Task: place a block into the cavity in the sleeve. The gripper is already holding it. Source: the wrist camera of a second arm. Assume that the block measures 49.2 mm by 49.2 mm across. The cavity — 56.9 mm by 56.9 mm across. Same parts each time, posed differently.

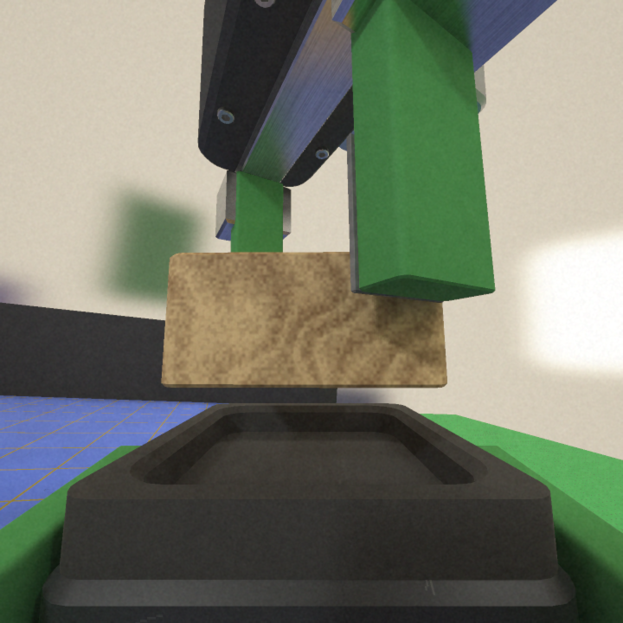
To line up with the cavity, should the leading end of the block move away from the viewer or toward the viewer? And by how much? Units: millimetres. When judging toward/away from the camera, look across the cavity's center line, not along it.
3 mm away

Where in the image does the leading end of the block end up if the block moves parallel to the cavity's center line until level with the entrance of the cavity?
(306,431)

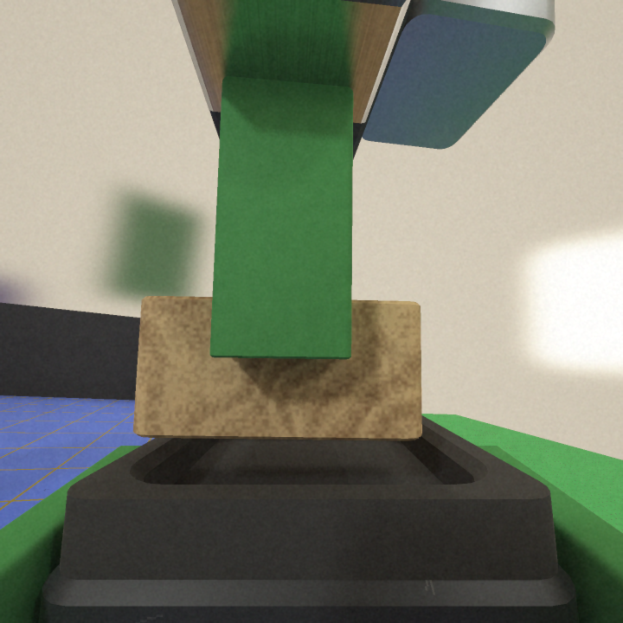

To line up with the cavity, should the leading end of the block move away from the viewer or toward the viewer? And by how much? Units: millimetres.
2 mm away

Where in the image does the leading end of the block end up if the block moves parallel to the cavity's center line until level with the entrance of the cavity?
(286,430)

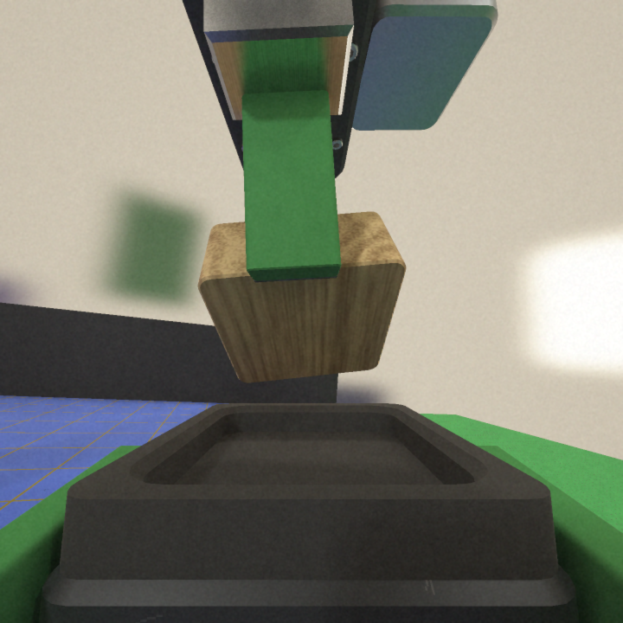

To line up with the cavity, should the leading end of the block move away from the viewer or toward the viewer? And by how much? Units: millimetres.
7 mm toward

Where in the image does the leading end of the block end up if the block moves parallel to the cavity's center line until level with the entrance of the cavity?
(307,421)

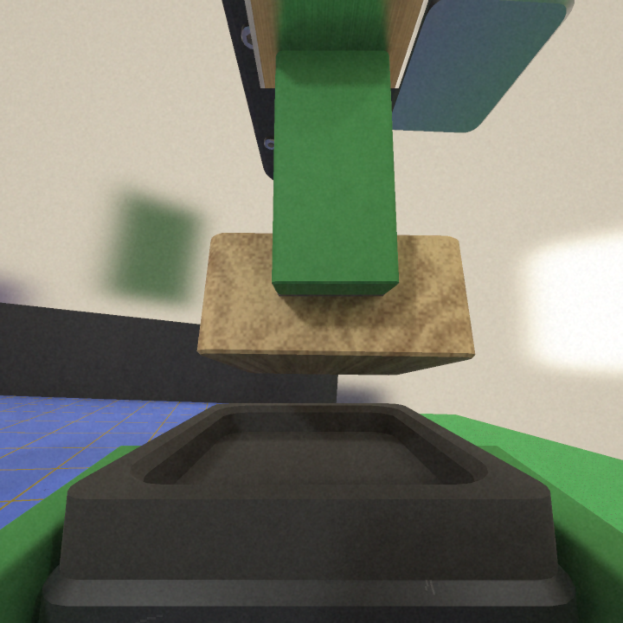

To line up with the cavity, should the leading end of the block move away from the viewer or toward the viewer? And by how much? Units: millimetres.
3 mm away

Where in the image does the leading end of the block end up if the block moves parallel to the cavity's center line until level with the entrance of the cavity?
(328,431)

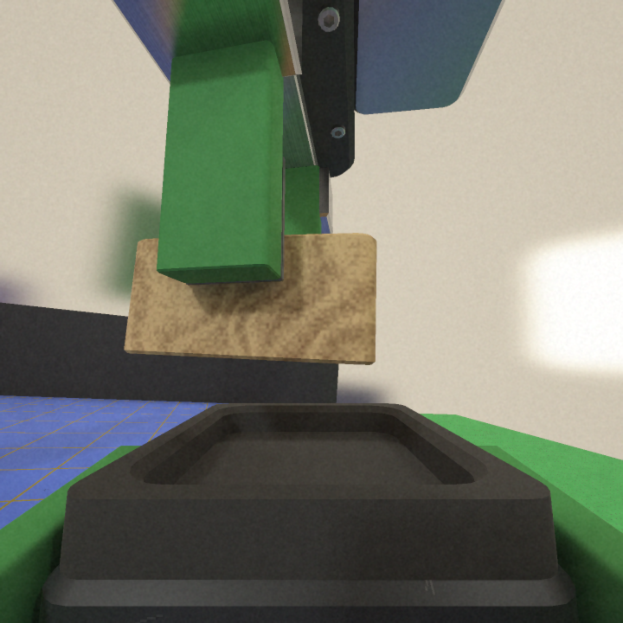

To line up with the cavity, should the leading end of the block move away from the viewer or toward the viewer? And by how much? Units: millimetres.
1 mm toward

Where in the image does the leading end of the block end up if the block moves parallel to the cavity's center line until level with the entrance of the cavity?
(272,427)

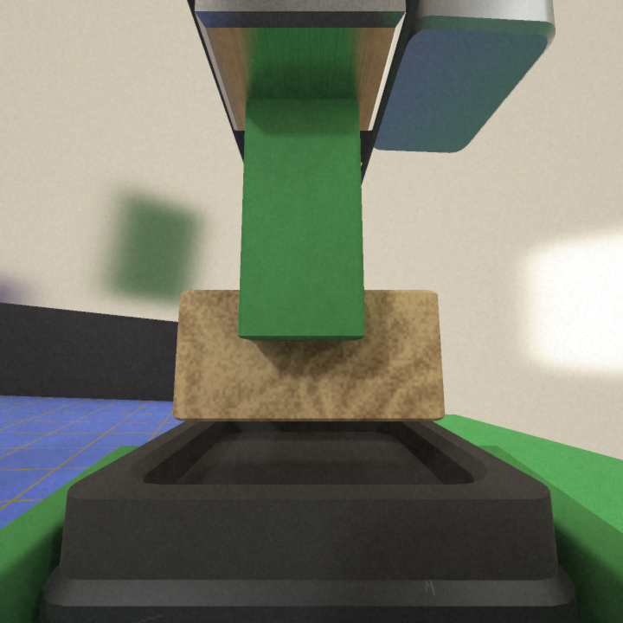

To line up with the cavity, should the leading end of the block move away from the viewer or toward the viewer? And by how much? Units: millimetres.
0 mm

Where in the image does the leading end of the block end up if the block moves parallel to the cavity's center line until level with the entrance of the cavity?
(308,428)

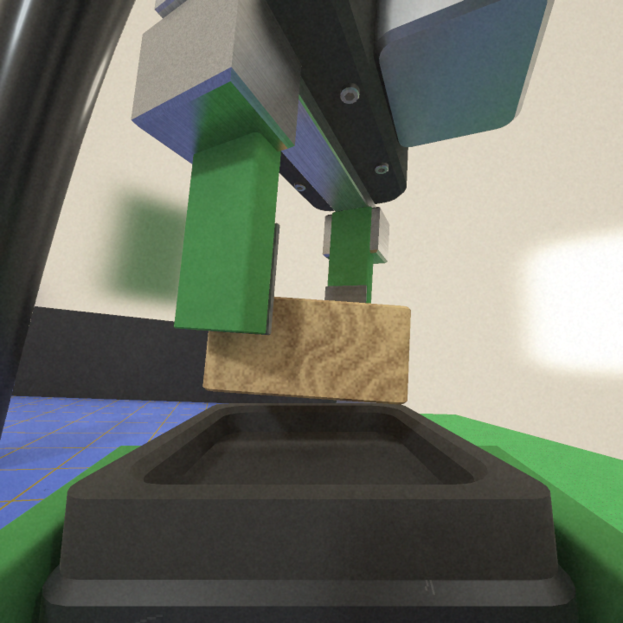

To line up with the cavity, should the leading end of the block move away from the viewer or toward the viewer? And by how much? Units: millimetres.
17 mm toward

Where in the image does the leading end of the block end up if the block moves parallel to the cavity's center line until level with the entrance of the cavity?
(305,413)

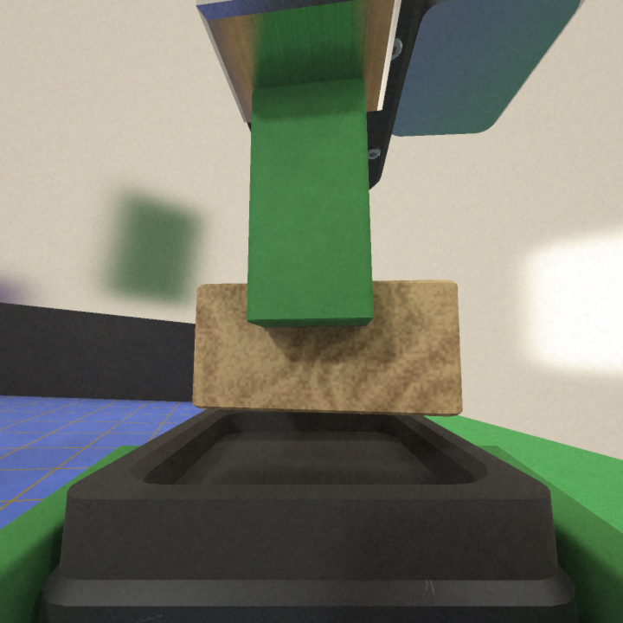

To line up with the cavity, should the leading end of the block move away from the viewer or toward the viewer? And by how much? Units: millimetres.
0 mm

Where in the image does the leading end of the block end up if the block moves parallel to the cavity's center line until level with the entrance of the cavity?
(326,427)
